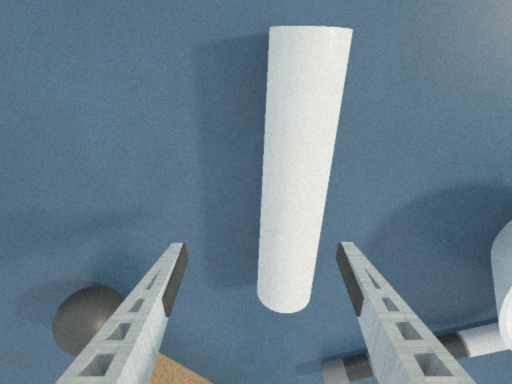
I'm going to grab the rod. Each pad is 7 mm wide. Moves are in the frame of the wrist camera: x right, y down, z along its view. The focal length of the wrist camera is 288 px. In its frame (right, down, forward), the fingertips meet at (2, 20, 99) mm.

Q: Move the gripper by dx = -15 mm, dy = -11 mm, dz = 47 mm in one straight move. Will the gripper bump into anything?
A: Yes

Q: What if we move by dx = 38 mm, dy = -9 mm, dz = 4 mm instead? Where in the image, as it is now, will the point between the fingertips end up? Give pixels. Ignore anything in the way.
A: (368, 223)

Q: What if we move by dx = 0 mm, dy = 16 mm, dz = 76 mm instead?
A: (259, 252)

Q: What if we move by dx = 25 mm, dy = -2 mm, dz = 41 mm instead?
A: (310, 229)

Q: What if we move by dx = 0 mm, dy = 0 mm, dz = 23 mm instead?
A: (260, 239)

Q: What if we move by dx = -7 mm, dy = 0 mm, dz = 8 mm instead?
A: (241, 248)

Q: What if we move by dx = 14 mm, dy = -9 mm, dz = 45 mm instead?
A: (287, 213)

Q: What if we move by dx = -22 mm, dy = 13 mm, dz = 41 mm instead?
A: (213, 259)
